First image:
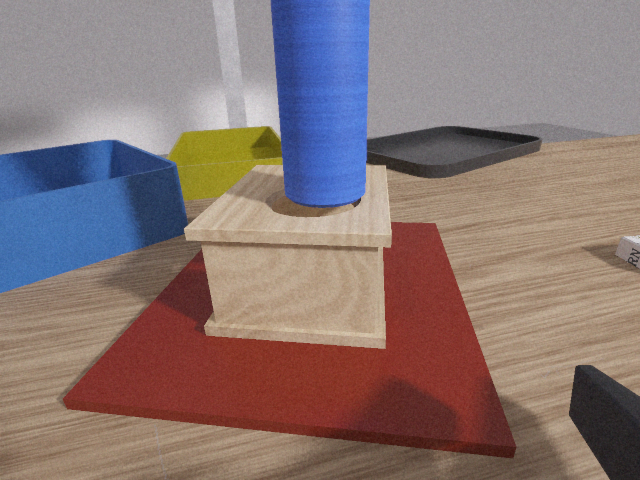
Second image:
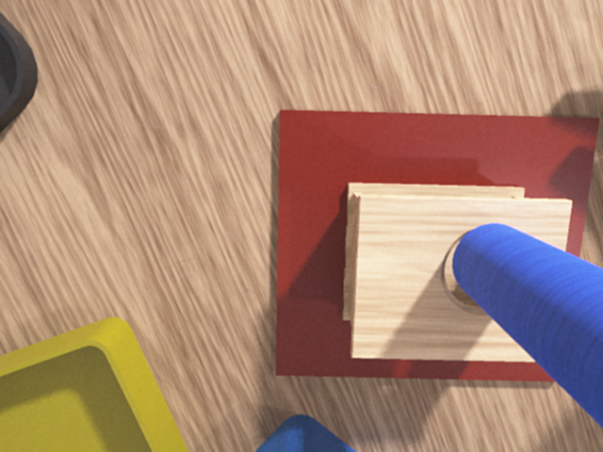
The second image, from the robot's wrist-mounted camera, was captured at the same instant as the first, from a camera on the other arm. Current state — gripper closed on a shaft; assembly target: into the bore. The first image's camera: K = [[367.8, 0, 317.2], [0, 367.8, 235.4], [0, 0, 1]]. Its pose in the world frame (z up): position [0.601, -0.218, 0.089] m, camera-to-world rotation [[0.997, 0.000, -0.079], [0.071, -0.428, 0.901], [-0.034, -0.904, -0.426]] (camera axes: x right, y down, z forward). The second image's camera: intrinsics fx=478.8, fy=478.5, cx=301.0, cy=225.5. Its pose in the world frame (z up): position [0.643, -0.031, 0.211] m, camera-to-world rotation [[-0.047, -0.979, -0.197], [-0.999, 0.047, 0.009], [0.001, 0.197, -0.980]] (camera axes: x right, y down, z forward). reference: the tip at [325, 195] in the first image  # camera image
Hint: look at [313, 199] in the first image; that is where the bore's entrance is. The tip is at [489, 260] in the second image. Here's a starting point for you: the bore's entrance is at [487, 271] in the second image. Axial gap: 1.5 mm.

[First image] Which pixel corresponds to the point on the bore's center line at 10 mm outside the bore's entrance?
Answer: [311, 171]
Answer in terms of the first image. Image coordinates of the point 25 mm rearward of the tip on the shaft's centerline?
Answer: [323, 120]
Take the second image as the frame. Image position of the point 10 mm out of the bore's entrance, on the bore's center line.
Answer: [498, 279]
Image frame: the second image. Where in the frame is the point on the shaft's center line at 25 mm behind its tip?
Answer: [521, 282]
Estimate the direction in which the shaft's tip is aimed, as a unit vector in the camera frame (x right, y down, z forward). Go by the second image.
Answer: [0.00, -0.20, 0.98]
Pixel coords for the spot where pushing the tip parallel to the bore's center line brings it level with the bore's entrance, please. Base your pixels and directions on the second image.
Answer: [488, 259]
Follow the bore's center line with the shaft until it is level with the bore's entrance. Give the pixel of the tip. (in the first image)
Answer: [325, 199]
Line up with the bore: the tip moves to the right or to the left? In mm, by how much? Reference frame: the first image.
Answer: 4 mm left
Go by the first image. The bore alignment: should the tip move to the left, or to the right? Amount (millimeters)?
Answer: 4 mm left
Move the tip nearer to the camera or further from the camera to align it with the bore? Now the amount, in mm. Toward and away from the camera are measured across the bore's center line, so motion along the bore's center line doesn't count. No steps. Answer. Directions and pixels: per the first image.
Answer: 1 mm further
